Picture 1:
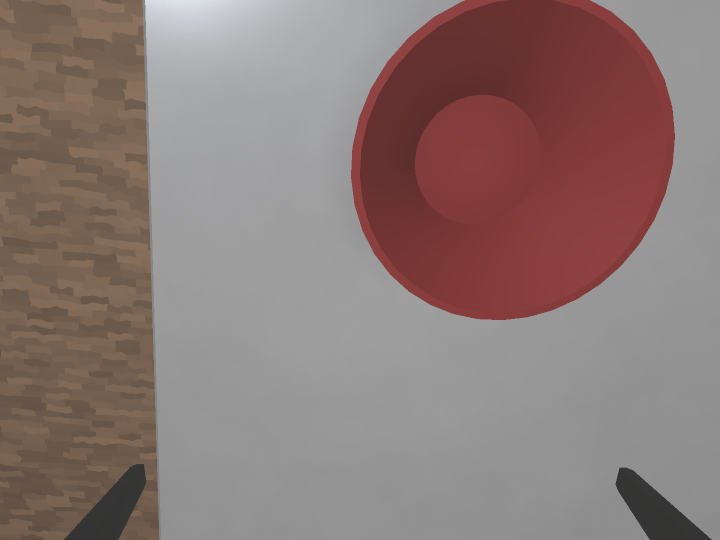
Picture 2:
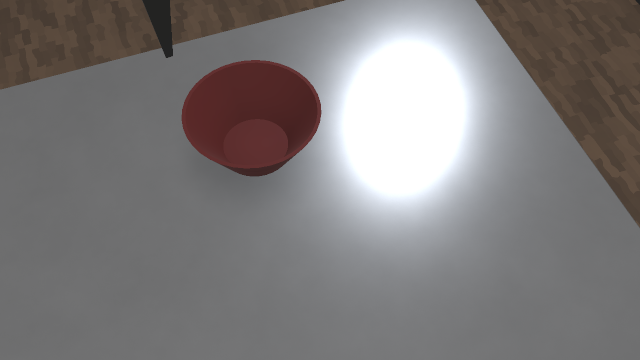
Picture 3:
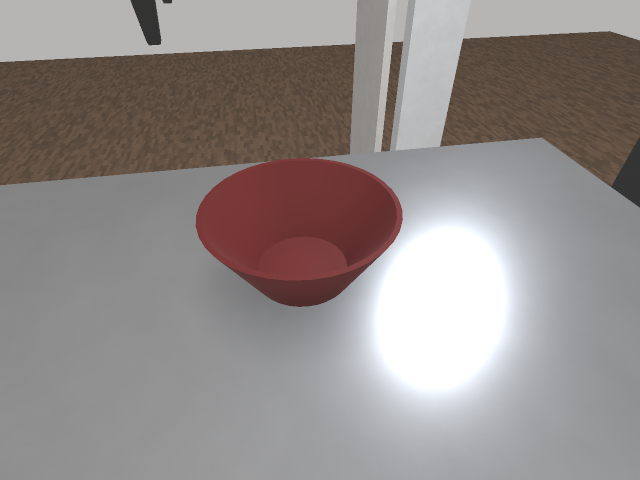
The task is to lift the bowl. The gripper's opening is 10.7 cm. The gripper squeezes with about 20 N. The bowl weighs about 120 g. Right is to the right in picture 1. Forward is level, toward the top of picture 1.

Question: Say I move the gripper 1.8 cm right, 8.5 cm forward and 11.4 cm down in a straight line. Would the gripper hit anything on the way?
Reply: No.
